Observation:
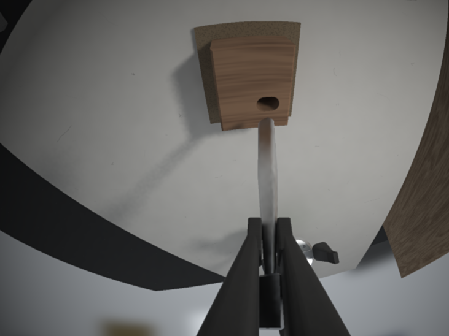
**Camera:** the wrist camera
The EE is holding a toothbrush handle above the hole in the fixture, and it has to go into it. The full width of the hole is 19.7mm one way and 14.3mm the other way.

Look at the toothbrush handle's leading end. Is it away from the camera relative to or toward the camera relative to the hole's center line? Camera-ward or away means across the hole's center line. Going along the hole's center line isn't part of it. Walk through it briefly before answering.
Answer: Leading end at (265, 120), hole at (268, 104)
Gap along the axis ≈ 18.0 mm
Pushed straight in, it lands at (262, 108)
Its miss has a component of 2.9 px away from the camera
Scale that way ≈ 0.97 px/mm
Offset = 2.9 / 0.97 = 3.0 mm
Answer: away

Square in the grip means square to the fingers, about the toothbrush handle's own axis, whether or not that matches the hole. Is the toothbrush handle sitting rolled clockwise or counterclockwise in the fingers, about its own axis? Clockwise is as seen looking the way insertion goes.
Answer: counterclockwise

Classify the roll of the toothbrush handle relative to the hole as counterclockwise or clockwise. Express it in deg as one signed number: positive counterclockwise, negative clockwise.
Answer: +26

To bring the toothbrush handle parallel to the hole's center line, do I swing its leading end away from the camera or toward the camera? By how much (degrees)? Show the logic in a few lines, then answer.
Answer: Leading end at (265, 120)
50 mm back along its center line: (267, 165)
If it were straight, that would be at (278, 165)
The difference has a component of 2.1 px toward the camera
At about 1.06 px/mm, that's 2.1 / 1.06 = 2.0 mm
Its back end leans asin(2.0 / 50) = 2° that way, so its leading end points away from the camera
Answer: toward, 2°

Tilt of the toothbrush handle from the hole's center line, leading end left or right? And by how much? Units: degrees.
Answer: right, 8°

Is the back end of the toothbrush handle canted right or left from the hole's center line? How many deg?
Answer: left, 8°

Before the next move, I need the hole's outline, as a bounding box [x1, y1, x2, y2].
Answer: [256, 96, 279, 111]

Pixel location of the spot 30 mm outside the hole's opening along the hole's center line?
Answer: (274, 123)

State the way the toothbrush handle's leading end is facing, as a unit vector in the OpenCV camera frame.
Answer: [0.00, -0.86, 0.51]
